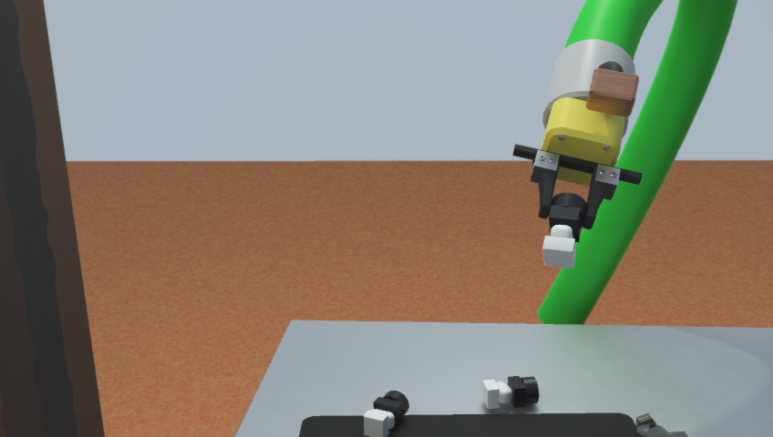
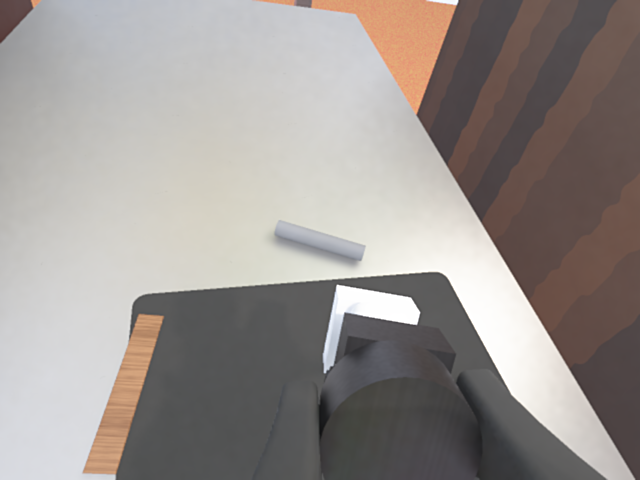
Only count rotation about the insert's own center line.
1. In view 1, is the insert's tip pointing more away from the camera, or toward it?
Toward
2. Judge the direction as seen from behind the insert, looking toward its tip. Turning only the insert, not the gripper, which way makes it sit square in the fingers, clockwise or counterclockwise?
Counterclockwise
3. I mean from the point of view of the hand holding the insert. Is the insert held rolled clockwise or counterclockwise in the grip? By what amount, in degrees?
Clockwise, 13.9°
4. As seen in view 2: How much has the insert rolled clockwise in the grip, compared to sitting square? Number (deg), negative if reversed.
13.9
